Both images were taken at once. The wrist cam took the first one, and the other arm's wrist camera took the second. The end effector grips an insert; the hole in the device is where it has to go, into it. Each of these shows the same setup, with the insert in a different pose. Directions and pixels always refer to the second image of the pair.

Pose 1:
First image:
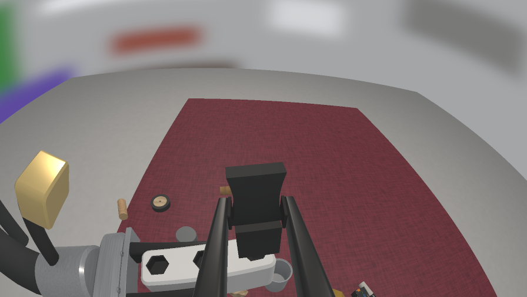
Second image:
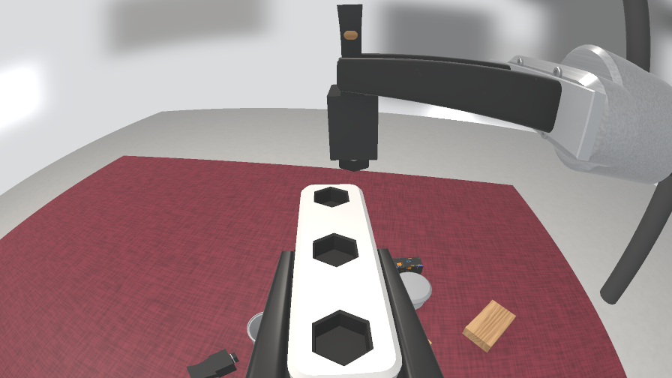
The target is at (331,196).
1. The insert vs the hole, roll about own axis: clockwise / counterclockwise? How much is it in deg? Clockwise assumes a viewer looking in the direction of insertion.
6 deg clockwise

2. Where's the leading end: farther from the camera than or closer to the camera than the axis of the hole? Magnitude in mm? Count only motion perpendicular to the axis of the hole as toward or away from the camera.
0.0 mm

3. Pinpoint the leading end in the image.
(354,164)

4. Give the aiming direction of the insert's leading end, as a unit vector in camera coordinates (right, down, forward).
[0.04, 0.86, 0.51]

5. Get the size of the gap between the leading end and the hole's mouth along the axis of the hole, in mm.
17.3

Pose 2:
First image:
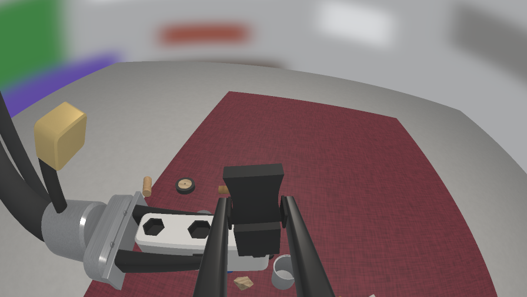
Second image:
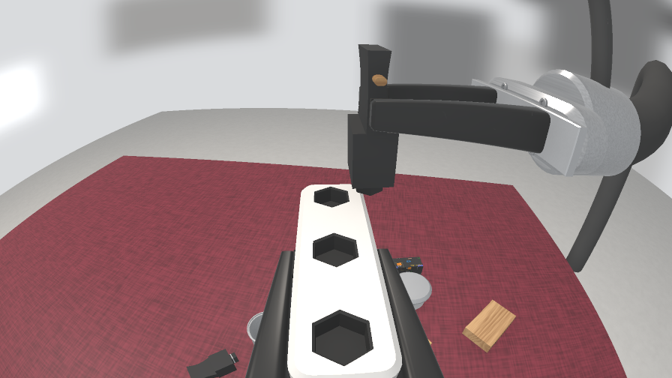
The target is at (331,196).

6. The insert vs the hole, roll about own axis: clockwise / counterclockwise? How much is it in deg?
0 deg

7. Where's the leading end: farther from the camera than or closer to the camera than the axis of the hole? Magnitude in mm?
7.0 mm farther

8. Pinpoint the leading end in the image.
(368,187)

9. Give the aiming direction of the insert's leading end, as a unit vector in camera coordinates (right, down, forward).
[0.02, 0.83, 0.55]

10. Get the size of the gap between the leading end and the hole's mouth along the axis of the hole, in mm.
1.8

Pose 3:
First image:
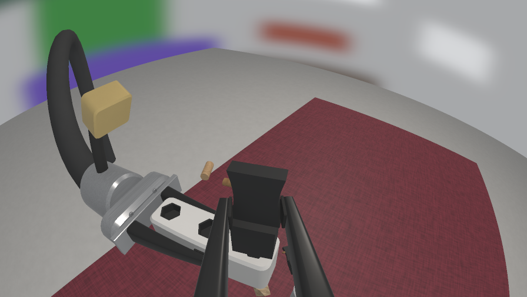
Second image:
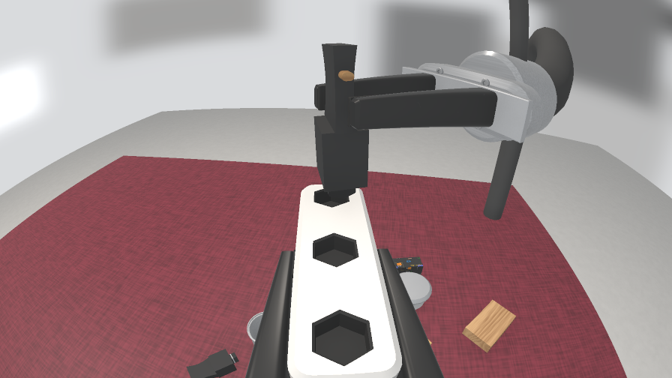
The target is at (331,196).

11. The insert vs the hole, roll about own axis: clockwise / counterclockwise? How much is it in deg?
8 deg counterclockwise

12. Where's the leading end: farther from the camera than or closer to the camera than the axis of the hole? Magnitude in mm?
1.4 mm farther

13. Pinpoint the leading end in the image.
(340,190)

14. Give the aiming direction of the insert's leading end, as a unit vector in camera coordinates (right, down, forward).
[0.03, 0.86, 0.52]

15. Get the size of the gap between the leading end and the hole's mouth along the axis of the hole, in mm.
2.4

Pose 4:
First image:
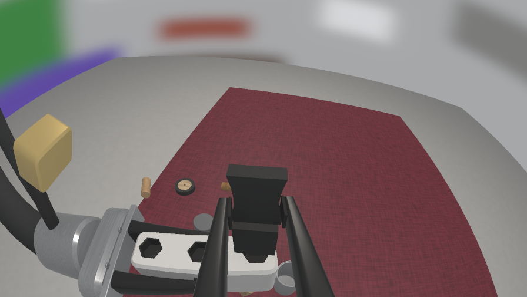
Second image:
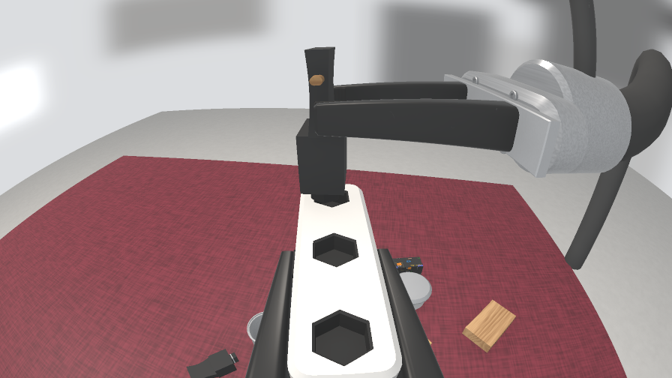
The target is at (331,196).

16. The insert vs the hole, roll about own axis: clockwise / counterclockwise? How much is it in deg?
7 deg clockwise

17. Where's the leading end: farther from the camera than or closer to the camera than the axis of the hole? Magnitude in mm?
0.3 mm closer

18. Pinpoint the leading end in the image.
(325,195)

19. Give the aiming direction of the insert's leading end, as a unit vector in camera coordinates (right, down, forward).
[0.01, 0.86, 0.50]

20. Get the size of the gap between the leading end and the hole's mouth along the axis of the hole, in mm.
0.8
